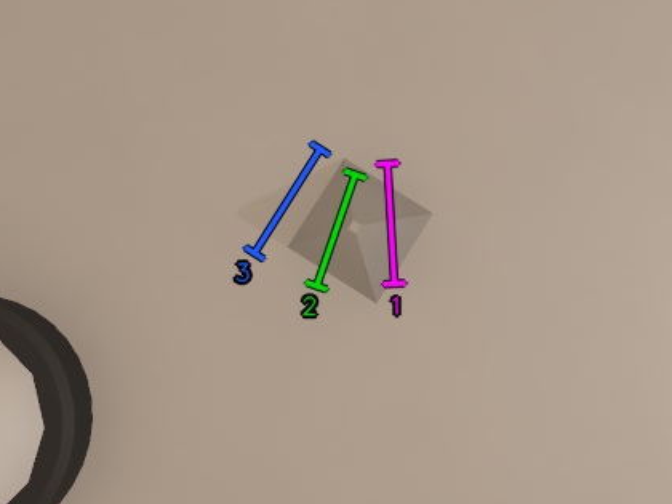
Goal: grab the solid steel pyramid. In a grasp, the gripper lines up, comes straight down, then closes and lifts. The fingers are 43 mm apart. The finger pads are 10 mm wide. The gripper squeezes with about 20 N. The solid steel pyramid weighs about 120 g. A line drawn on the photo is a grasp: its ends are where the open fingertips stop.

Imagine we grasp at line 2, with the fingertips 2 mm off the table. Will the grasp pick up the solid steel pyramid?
No
